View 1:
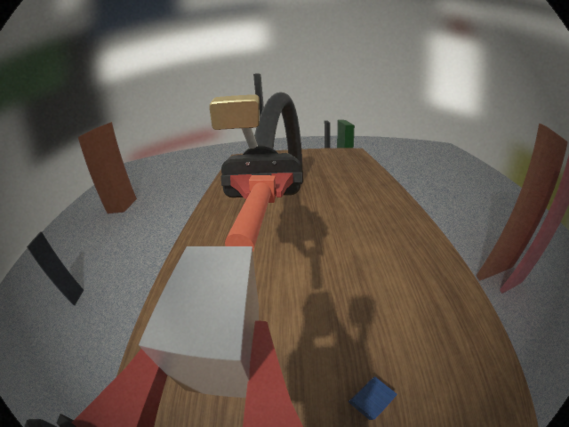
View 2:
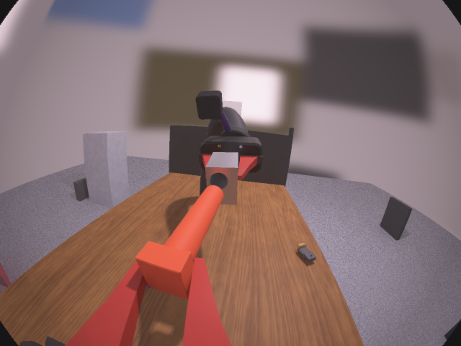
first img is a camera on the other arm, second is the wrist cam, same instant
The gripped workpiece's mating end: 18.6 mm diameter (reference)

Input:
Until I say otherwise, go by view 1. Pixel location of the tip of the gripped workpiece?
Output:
[239, 246]
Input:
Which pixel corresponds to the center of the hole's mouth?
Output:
[229, 271]
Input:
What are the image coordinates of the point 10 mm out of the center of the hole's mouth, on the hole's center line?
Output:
[232, 259]
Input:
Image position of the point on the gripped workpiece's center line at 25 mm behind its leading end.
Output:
[247, 224]
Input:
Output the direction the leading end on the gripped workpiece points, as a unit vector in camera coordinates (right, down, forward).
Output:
[-0.07, 0.49, -0.87]
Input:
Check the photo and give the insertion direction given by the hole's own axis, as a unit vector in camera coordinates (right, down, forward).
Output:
[0.06, 0.43, -0.90]
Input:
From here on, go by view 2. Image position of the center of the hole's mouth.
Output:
[218, 181]
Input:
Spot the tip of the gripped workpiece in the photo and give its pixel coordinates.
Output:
[213, 194]
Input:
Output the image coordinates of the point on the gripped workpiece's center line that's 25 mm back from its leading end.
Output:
[205, 208]
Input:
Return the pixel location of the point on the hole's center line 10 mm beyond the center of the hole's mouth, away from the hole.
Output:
[217, 185]
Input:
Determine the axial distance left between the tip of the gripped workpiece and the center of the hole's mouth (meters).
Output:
0.0255
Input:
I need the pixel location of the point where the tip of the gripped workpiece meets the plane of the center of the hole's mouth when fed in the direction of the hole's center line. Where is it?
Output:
[216, 182]
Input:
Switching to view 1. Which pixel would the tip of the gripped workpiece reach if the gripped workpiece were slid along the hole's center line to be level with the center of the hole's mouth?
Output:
[233, 273]
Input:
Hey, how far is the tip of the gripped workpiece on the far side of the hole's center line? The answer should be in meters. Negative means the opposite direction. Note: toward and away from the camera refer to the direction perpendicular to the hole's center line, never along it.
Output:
0.0010
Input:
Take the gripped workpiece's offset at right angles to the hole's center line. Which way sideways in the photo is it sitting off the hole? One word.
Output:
right
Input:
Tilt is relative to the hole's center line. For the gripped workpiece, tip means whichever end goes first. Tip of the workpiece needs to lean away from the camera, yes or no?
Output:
No
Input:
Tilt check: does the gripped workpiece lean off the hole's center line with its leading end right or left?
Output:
left
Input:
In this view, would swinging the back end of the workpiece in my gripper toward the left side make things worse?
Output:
No
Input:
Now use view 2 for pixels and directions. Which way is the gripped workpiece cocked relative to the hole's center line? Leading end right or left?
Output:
right
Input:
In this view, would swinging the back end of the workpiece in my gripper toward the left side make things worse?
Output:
Yes
